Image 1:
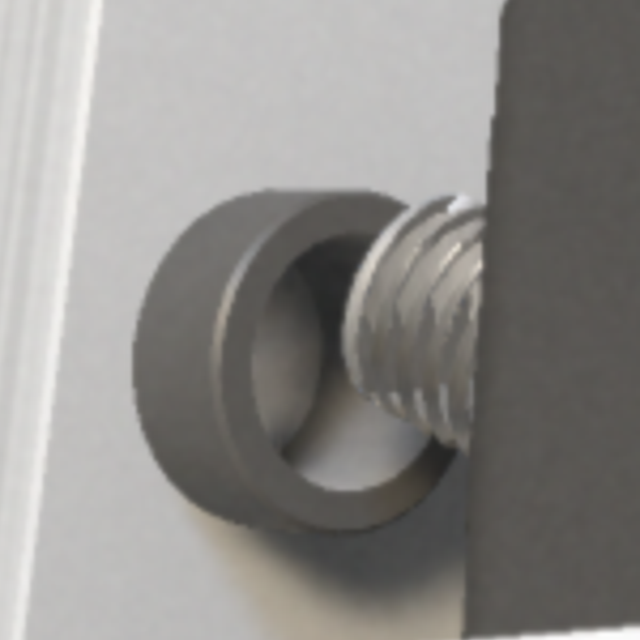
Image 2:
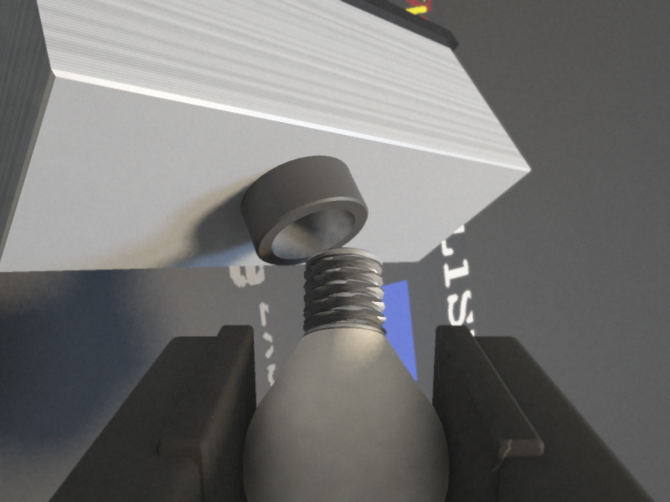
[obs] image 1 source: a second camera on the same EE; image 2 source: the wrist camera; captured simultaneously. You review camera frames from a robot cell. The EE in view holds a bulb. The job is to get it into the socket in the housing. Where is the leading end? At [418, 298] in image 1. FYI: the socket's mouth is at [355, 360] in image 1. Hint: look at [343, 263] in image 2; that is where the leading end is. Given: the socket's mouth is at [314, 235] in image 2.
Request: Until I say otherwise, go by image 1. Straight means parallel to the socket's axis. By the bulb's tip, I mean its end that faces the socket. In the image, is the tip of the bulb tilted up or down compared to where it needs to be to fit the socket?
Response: up
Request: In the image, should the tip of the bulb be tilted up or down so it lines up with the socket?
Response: down
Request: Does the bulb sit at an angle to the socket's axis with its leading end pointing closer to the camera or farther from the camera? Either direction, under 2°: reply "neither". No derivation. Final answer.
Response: closer
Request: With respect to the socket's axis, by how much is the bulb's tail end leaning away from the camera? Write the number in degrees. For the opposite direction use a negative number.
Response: 12
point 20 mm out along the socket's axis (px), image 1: [568, 370]
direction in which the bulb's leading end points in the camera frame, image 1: [-0.75, -0.19, 0.64]
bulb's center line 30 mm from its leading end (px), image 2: [345, 446]
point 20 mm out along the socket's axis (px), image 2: [358, 339]
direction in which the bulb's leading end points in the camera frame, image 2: [0.00, -0.89, 0.45]
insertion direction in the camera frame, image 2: [-0.37, -0.84, 0.40]
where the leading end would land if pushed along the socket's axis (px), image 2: [331, 235]
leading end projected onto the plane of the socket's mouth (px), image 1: [358, 297]
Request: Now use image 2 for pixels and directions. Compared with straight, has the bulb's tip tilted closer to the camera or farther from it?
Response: Farther from the camera.
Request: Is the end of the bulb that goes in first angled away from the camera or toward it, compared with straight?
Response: away
